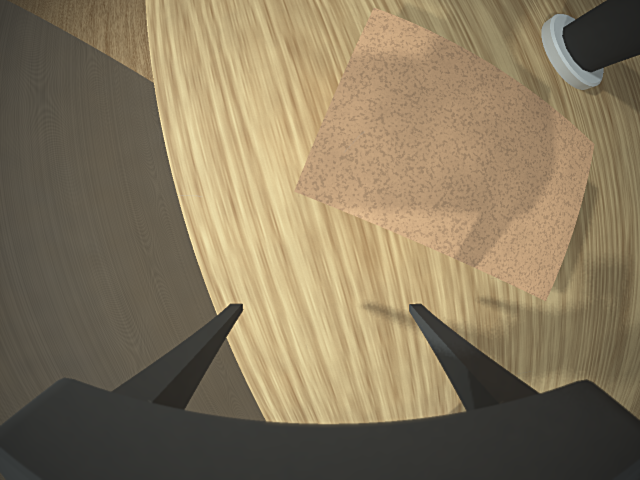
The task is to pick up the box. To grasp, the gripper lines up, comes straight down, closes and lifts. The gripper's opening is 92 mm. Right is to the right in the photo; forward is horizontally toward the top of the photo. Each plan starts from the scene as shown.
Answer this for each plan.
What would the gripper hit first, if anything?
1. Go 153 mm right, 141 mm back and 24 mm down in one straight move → Nothing
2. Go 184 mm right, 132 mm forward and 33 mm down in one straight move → The box
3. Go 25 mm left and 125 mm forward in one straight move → The box
